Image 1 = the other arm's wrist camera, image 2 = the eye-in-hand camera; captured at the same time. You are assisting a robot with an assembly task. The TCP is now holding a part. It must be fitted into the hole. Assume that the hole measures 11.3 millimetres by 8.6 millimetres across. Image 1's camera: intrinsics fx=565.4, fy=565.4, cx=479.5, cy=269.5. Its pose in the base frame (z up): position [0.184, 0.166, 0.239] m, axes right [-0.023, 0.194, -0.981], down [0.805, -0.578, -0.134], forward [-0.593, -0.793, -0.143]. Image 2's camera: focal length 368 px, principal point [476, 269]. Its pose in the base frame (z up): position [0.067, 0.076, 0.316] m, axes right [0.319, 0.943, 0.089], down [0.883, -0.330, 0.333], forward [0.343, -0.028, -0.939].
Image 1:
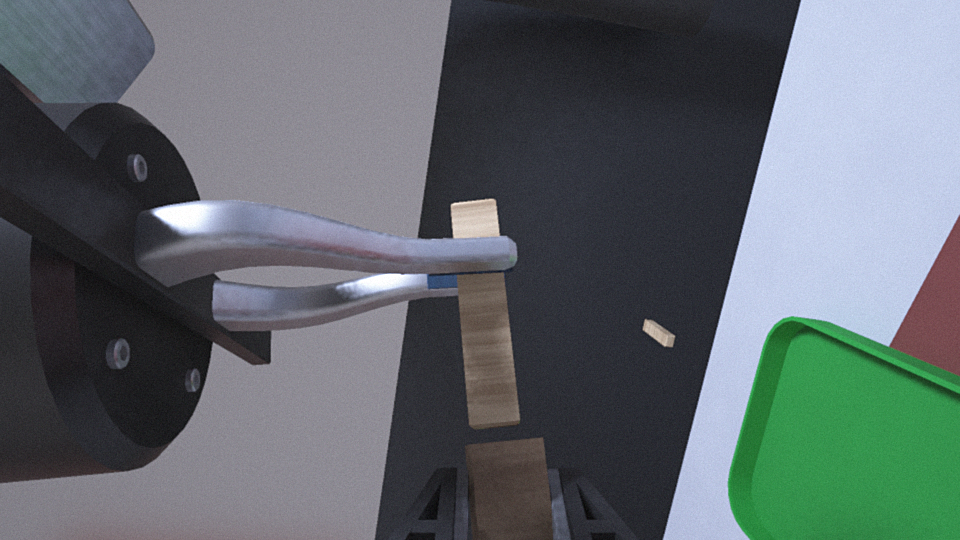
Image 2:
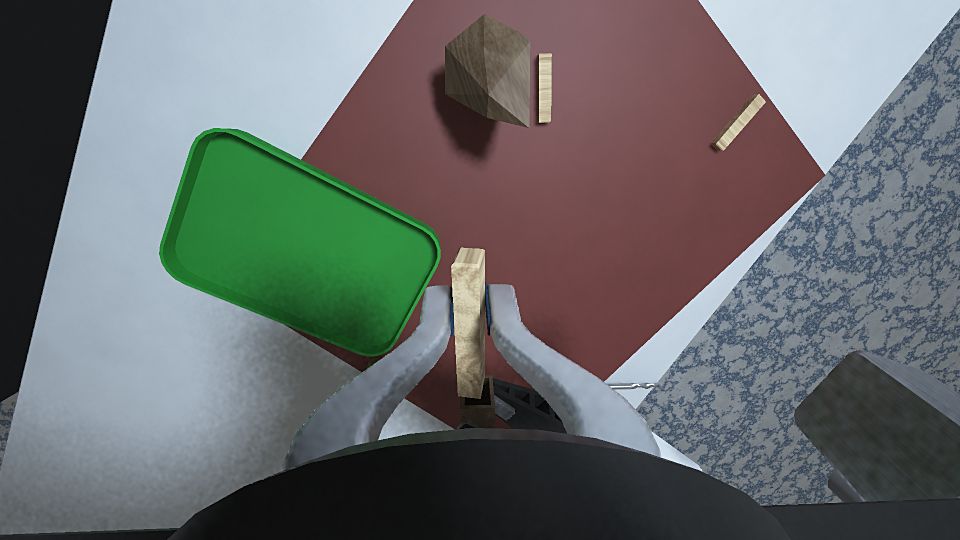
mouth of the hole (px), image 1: [502, 441]
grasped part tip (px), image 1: [495, 427]
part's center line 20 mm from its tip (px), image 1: [486, 329]
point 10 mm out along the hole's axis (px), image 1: [497, 390]
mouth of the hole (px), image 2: [476, 391]
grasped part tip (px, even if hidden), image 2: [471, 387]
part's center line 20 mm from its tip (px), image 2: [470, 339]
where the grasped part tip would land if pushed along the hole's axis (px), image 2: [472, 393]
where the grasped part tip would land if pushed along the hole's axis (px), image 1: [497, 442]
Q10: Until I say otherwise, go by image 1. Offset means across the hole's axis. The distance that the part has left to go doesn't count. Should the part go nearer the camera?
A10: Yes
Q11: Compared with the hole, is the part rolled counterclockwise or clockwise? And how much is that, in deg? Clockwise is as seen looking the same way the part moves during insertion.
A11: 10.9 deg clockwise
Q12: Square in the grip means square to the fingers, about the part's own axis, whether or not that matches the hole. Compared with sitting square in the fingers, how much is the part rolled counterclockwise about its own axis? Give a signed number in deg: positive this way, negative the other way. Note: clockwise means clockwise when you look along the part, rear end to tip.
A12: -10.9
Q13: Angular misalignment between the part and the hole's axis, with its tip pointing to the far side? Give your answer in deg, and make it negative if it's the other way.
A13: 0.0
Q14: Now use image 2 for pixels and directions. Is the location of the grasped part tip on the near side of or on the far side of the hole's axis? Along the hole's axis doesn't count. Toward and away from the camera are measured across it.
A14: near side
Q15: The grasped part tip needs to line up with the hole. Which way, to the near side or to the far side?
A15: far side
